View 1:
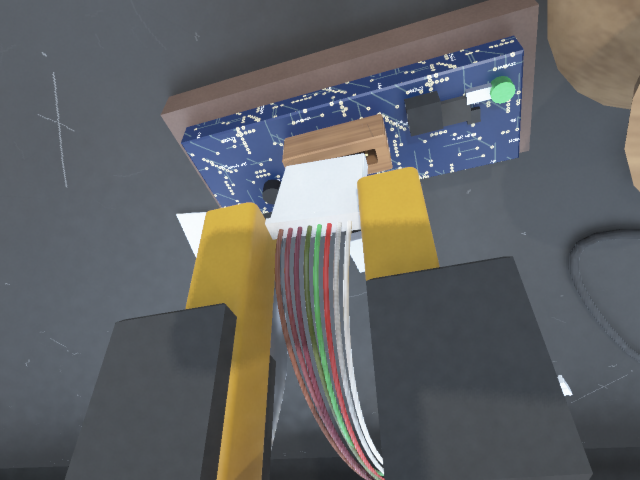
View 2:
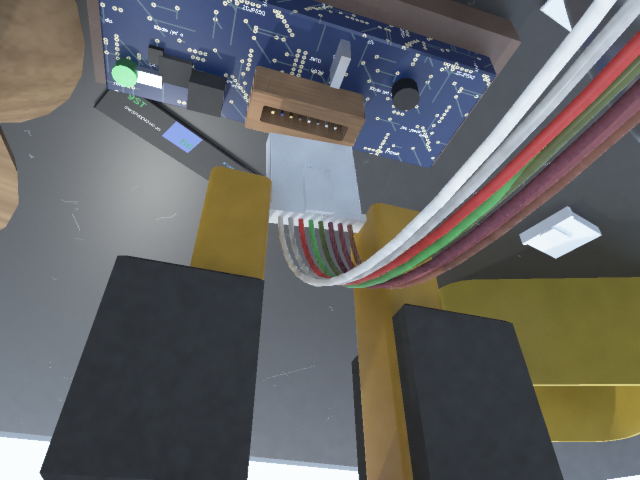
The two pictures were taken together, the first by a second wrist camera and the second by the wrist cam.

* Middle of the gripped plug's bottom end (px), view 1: (326, 166)
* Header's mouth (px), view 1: (337, 165)
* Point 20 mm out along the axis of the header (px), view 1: (339, 212)
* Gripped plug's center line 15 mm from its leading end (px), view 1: (319, 200)
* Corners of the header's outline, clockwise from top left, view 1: (296, 167), (375, 148), (378, 162), (302, 180)
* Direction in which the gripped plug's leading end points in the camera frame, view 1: [0.14, -0.71, 0.69]
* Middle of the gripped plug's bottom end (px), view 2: (309, 145)
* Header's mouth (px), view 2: (304, 124)
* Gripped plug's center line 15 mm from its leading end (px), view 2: (313, 189)
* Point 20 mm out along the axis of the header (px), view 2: (302, 177)
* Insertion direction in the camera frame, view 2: [0.02, -0.80, 0.60]
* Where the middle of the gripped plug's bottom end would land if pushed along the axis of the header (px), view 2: (309, 135)
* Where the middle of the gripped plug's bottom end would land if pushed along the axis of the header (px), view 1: (326, 158)

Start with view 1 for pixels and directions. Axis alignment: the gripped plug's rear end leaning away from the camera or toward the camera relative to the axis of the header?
Toward

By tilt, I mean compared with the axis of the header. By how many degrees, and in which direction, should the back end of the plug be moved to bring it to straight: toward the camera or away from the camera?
2.4°, away from the camera

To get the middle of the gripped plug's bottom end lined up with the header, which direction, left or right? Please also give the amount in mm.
3.2 mm right

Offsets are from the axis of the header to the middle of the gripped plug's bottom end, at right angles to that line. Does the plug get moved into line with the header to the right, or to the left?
right

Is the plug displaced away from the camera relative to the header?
No

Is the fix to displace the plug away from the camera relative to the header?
Yes

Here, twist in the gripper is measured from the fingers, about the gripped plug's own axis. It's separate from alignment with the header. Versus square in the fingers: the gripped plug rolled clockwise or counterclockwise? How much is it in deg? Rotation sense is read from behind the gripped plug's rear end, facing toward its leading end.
0.2 deg clockwise

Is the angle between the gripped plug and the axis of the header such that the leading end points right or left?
Right

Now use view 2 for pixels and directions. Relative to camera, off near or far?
Far

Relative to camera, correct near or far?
Near

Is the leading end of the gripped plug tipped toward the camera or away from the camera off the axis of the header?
Toward

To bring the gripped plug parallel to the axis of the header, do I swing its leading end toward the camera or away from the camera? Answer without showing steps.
Away
